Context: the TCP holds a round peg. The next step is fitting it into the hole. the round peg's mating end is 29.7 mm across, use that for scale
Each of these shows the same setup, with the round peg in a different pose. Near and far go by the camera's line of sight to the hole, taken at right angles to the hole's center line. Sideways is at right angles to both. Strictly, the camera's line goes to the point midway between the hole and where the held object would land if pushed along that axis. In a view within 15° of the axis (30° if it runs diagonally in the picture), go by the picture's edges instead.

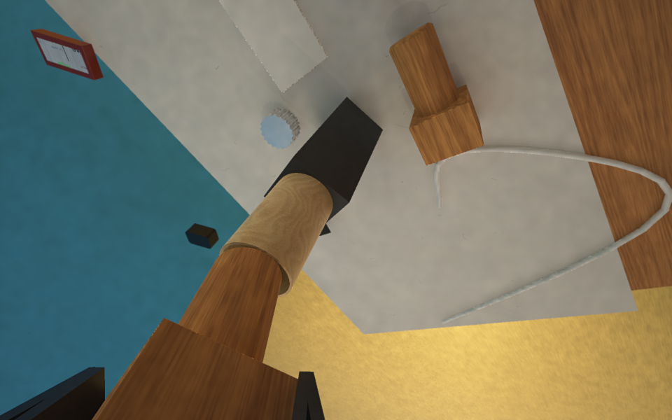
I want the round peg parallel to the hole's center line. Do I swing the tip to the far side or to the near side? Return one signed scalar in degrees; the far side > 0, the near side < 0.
-20
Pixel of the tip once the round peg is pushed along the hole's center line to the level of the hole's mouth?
(254, 264)
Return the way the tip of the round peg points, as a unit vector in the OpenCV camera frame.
[-0.02, -0.45, 0.89]

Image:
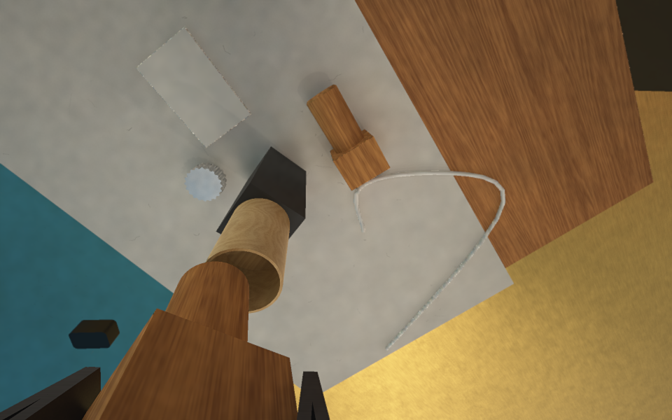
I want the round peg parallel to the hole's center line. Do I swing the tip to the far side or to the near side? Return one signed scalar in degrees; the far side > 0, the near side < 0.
-10
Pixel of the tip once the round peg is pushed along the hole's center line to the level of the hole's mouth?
(217, 283)
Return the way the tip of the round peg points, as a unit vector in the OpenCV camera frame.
[-0.26, -0.30, 0.92]

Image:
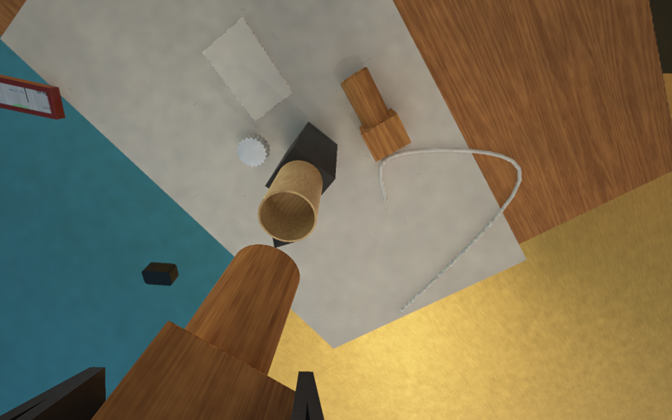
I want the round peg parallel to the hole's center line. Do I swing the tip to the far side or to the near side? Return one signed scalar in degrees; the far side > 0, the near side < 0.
4
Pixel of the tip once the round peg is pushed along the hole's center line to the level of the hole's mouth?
(290, 207)
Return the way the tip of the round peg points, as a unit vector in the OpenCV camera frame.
[0.13, -0.49, 0.86]

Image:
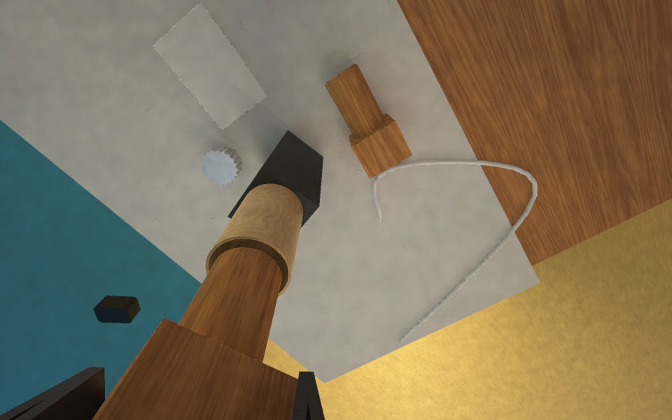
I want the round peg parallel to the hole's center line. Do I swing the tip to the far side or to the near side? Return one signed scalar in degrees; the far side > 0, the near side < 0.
0
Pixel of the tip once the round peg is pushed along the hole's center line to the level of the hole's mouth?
(248, 272)
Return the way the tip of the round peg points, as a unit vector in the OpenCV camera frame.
[-0.02, -0.45, 0.89]

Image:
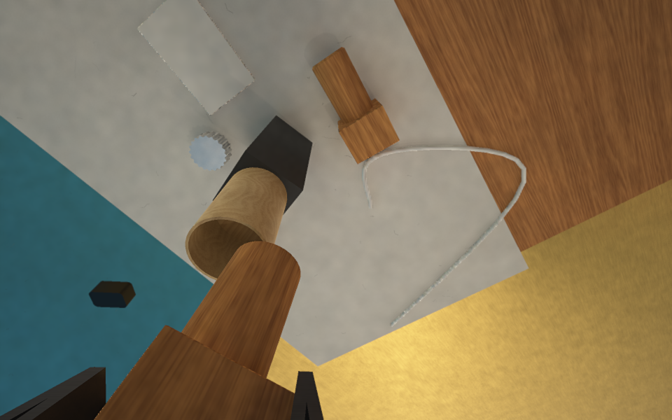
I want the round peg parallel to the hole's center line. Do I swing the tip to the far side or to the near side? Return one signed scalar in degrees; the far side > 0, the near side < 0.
7
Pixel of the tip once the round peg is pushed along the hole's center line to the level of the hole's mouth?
(271, 254)
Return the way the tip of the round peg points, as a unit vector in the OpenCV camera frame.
[0.14, -0.52, 0.84]

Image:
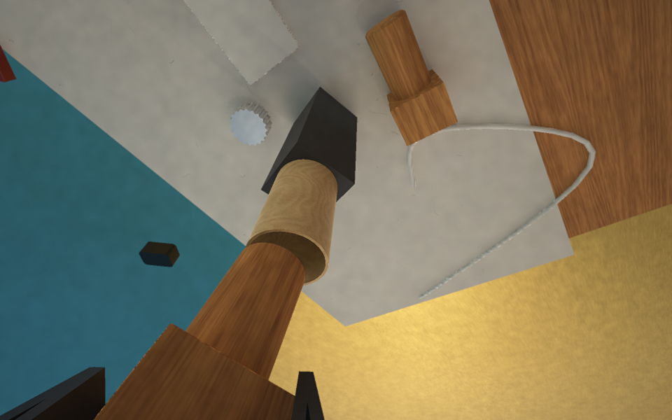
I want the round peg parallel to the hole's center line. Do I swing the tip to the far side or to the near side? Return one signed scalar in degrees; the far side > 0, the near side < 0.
-5
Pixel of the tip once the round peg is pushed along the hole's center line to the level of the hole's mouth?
(275, 258)
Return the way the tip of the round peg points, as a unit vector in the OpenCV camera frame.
[0.17, -0.51, 0.84]

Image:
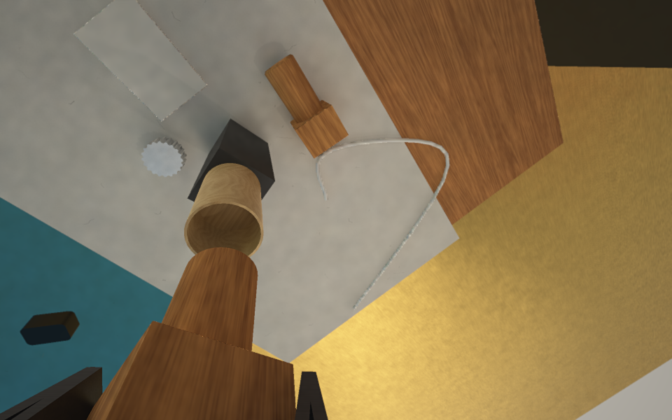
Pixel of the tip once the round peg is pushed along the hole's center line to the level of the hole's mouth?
(227, 242)
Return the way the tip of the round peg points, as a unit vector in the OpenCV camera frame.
[-0.19, -0.45, 0.87]

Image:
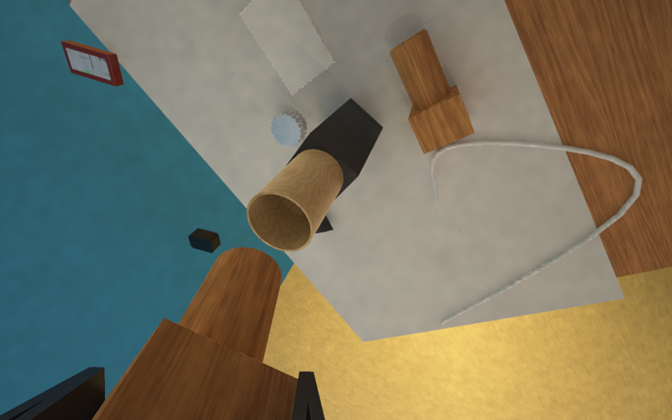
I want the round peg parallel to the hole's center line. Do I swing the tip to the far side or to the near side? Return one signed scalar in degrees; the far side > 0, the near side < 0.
-15
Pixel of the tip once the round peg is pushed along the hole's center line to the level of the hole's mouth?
(280, 231)
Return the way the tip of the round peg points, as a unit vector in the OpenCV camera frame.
[-0.02, -0.45, 0.89]
